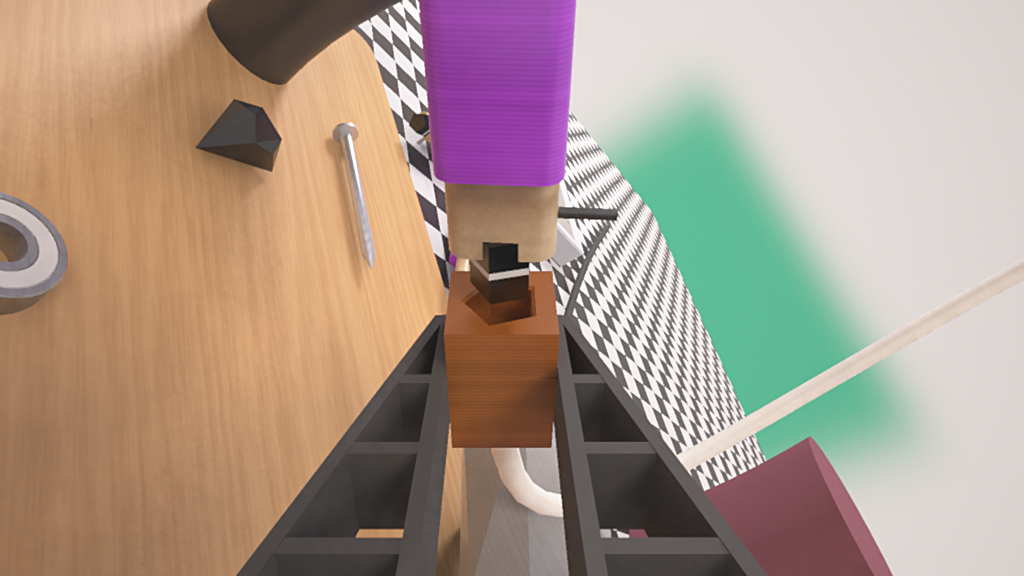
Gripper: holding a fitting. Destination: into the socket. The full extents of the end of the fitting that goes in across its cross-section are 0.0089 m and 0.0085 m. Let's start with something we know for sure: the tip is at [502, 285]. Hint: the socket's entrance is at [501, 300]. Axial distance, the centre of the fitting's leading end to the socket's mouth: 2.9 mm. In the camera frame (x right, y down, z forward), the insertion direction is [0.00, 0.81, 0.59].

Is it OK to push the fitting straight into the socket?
Not yet. Swing the fitting's tail end 4° further from the camera, pivoting on its tip. Turn it 5° anticlockwise, as seen from its tail end. Then guide it straight in.
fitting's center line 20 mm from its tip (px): [501, 161]
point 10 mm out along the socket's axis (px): [501, 242]
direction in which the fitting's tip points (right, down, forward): [0.01, 0.76, 0.65]
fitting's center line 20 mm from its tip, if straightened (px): [502, 156]
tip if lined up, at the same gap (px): [501, 285]
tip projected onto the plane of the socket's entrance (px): [502, 301]
